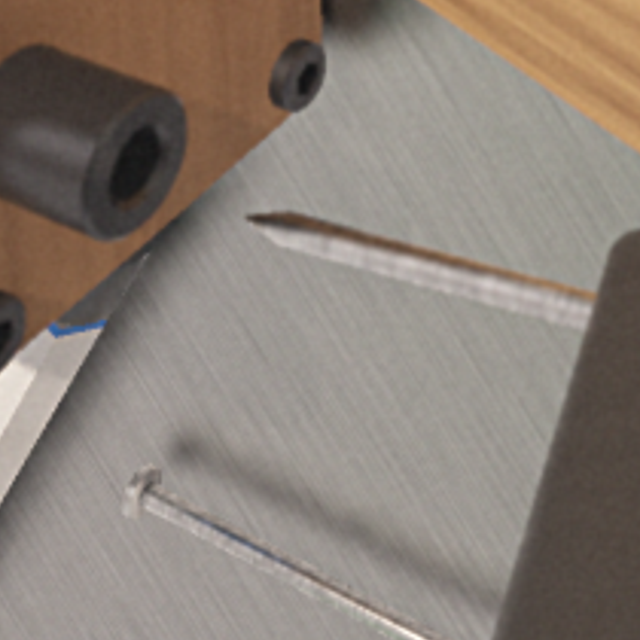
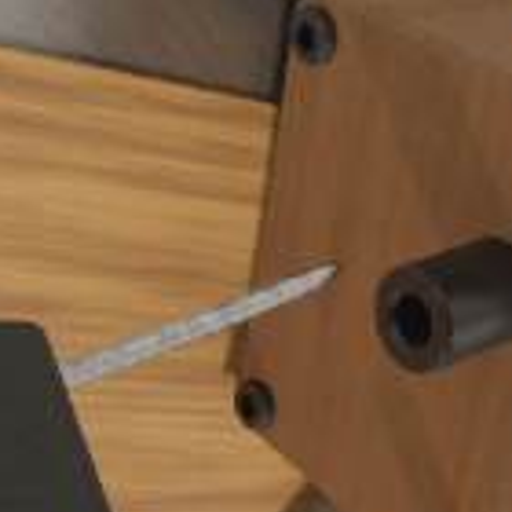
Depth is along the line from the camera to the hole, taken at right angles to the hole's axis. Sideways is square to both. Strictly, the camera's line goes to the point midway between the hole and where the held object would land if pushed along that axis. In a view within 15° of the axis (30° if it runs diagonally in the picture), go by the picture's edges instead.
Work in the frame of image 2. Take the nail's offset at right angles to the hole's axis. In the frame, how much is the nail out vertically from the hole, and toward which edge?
7 mm, toward the top edge
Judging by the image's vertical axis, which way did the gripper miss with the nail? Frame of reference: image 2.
Up
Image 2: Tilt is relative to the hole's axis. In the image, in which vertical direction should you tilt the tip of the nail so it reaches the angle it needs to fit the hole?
Down
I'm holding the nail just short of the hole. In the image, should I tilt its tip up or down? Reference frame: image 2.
Down
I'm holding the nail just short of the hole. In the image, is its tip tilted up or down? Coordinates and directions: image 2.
Up
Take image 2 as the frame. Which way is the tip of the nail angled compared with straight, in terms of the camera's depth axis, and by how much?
Toward the camera, 4°
